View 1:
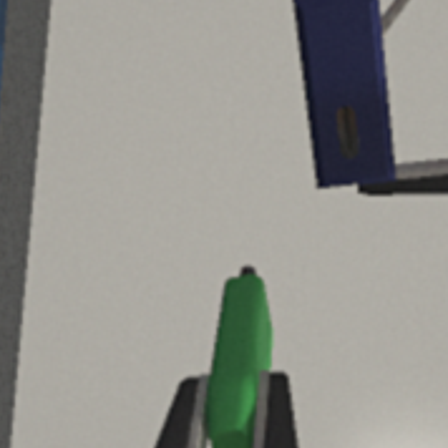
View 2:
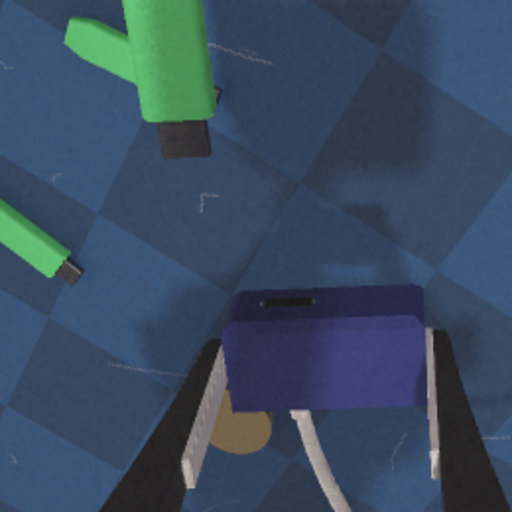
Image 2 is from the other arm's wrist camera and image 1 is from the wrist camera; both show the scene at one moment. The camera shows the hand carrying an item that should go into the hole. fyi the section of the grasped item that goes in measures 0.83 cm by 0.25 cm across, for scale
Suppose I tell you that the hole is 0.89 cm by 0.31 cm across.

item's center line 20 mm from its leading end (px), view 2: (168, 36)
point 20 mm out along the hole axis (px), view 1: (351, 175)
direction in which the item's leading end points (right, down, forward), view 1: [-0.02, -0.43, 0.90]
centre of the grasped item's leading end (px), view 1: (251, 288)
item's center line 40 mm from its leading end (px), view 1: (235, 427)
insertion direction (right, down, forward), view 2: [0.04, 0.89, 0.45]
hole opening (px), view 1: (347, 132)
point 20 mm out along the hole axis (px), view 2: (274, 186)
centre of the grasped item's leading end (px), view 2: (187, 155)
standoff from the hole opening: 19 mm
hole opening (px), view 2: (287, 302)
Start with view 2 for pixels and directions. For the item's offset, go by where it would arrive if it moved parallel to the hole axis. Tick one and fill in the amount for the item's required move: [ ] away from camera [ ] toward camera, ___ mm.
Toward camera, 20 mm
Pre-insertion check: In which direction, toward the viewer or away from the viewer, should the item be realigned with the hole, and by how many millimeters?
Toward the viewer, 20 mm
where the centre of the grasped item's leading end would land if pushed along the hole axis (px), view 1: (256, 239)
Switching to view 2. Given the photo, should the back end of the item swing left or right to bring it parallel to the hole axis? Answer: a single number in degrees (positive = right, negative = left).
0
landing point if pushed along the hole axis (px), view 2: (203, 259)
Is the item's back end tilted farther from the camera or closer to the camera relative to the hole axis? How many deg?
0°
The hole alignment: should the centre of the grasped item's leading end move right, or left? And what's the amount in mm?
right, 13 mm
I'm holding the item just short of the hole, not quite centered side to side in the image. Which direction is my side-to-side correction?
Rightward.
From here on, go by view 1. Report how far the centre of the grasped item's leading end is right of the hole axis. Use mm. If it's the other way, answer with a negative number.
-15
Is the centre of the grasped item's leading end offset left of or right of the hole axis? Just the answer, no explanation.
left
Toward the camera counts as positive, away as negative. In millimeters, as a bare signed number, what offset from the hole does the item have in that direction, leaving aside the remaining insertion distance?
-19
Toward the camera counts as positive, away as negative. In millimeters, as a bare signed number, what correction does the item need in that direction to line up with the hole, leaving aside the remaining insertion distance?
19
